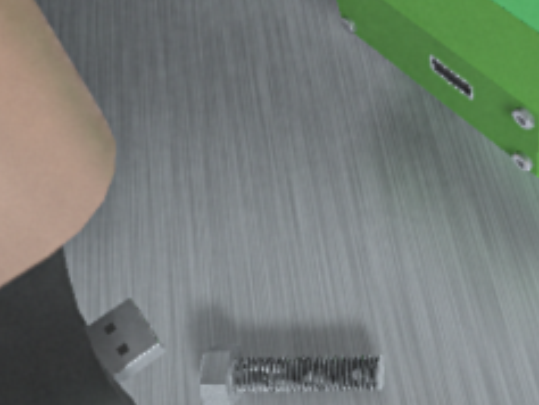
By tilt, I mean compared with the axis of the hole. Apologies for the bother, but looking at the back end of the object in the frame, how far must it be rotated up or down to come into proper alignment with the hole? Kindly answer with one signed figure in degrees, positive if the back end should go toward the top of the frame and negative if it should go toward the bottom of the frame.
-7°
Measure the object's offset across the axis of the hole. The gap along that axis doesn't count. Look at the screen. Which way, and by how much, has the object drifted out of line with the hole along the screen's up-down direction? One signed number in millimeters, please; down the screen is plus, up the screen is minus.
-3 mm
